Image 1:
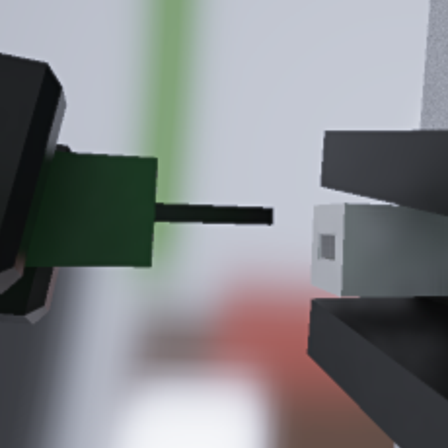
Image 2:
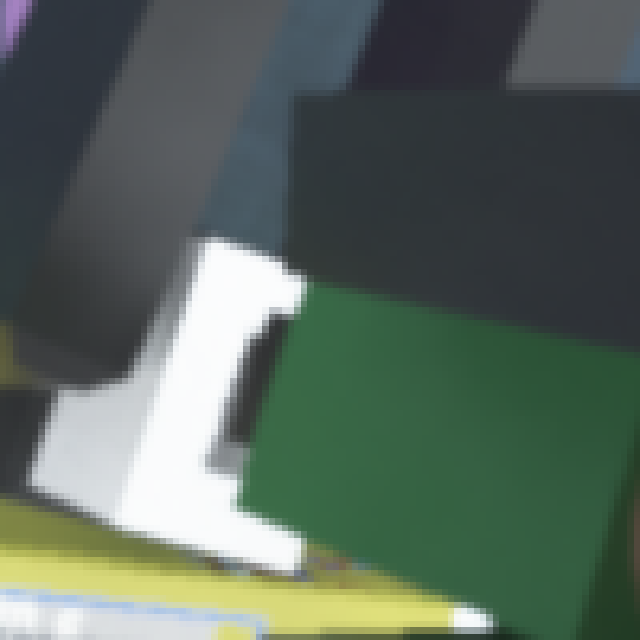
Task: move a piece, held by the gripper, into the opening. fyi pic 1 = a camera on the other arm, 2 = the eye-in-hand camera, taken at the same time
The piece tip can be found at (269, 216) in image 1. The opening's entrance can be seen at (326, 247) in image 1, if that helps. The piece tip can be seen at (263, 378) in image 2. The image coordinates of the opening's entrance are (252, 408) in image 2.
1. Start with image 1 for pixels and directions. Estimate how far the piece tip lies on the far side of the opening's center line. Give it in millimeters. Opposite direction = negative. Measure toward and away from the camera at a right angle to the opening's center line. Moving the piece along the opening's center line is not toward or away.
-1.8
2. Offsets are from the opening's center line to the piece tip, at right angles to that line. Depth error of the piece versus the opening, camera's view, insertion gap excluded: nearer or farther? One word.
nearer
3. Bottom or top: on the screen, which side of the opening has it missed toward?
top
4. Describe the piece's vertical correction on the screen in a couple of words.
Move it down
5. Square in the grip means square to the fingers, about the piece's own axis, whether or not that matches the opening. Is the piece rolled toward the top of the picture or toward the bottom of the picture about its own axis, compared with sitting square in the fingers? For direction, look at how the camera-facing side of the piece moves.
down
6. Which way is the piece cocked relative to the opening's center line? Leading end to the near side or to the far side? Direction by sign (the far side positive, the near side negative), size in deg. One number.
0
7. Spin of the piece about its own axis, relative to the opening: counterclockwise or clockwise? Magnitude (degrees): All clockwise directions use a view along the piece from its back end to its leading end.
0 degrees
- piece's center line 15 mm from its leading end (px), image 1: (149, 212)
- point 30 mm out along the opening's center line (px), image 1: (91, 242)
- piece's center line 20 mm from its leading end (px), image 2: (435, 429)
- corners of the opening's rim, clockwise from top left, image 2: (250, 330), (299, 346), (253, 486), (204, 471)
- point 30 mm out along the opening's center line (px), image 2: (508, 487)
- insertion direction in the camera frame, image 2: [-0.54, -0.04, 0.84]
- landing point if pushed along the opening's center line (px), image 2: (203, 361)
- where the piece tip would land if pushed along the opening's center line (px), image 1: (330, 218)
